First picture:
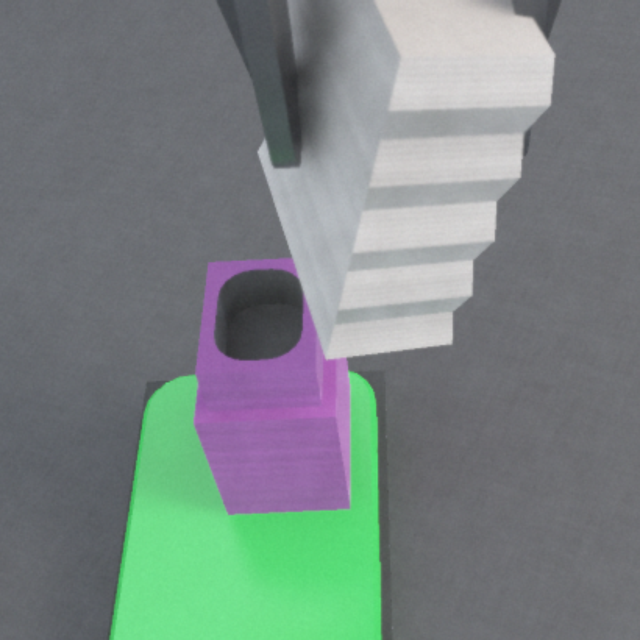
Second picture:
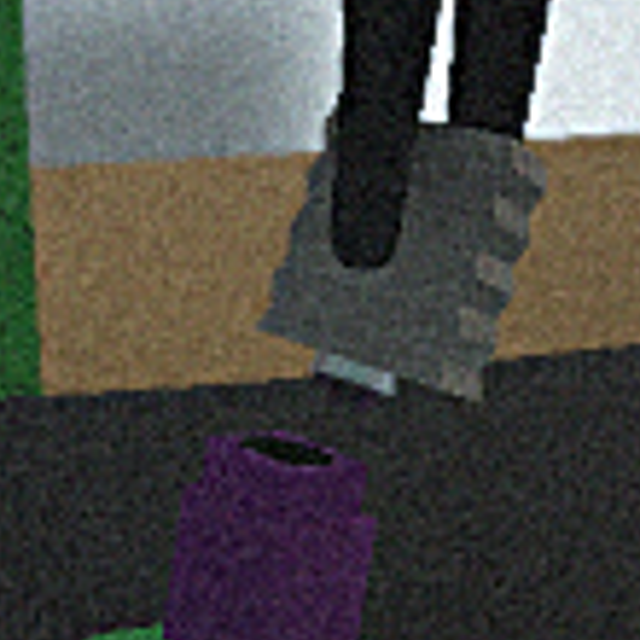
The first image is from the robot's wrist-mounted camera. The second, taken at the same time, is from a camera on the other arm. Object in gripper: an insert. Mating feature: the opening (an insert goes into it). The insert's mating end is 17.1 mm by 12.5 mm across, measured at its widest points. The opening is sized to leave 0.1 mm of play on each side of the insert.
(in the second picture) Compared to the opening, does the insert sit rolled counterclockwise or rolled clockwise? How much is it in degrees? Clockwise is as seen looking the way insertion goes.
counterclockwise, 16.0 deg
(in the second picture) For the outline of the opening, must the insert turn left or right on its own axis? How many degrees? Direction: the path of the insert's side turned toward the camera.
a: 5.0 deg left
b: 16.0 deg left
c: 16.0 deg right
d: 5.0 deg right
b
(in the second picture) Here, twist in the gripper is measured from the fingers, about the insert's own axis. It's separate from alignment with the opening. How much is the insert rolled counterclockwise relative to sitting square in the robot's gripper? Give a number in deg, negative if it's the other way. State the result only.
16.0
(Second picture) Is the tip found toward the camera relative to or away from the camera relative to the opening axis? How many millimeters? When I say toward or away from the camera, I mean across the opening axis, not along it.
away, 8 mm
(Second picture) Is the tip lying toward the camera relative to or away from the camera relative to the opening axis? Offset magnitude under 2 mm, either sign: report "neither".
away
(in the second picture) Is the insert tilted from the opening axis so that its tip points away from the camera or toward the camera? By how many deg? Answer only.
toward, 10.0 deg
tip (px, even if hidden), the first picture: x=339, y=283
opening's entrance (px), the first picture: x=259, y=313
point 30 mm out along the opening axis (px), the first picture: x=221, y=152
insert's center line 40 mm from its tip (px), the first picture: x=400, y=35
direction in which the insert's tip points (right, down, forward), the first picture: [-0.21, 0.59, 0.78]
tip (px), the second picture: x=350, y=411
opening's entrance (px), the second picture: x=287, y=450
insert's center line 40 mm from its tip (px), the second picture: x=424, y=186
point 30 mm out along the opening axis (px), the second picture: x=313, y=271
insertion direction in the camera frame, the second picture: [-0.13, 0.99, -0.01]
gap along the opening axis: 6 mm
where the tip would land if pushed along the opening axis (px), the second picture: x=344, y=447
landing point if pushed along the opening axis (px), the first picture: x=343, y=312
